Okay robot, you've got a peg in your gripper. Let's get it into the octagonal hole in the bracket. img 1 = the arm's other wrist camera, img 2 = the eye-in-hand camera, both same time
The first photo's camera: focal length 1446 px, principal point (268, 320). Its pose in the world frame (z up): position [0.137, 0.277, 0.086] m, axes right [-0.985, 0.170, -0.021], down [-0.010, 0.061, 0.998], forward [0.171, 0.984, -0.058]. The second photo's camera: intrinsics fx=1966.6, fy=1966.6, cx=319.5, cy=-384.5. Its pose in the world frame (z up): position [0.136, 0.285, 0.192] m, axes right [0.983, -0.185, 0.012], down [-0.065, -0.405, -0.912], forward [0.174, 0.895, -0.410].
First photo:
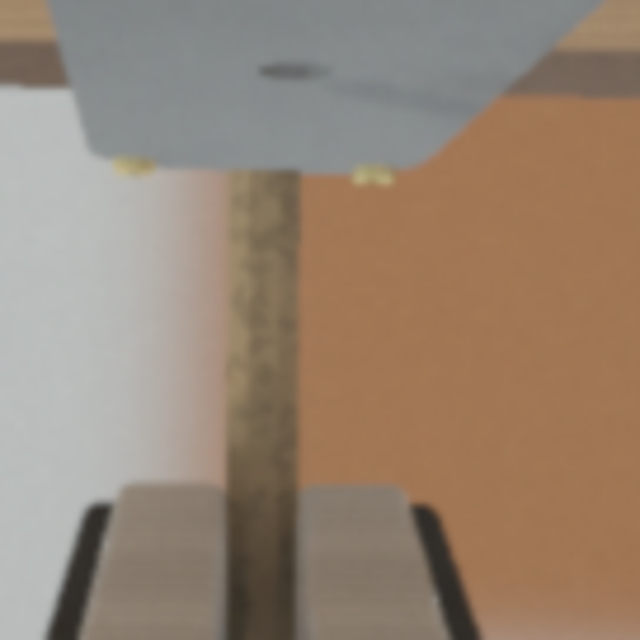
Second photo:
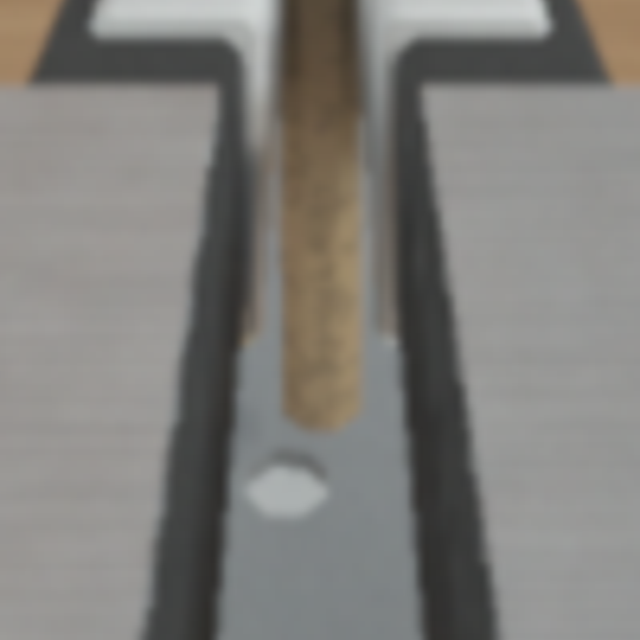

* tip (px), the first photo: (264, 171)
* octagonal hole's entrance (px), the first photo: (297, 72)
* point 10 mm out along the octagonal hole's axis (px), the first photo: (294, 180)
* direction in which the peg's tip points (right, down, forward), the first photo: [0.01, -1.00, -0.02]
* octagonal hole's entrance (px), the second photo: (286, 481)
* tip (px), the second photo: (320, 402)
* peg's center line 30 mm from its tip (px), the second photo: (320, 92)
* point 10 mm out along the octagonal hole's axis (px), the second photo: (287, 393)
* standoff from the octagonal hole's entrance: 9.3 mm
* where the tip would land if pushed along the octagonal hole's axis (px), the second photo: (319, 484)
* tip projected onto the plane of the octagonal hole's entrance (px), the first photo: (266, 70)
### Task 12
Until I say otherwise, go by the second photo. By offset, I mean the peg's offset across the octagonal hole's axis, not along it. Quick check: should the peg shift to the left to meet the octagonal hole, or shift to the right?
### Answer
It should shift to the left.
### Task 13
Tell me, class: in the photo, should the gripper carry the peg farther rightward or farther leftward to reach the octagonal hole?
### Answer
It should carry it farther leftward.
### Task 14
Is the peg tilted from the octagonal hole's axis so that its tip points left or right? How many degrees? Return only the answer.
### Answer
right, 1°
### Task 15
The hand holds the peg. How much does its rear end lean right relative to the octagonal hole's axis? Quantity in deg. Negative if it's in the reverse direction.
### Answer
-1
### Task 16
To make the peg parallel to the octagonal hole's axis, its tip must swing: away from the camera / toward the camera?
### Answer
away
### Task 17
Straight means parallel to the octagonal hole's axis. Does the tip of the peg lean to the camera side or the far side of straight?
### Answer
It leans to the camera side, by 5°.
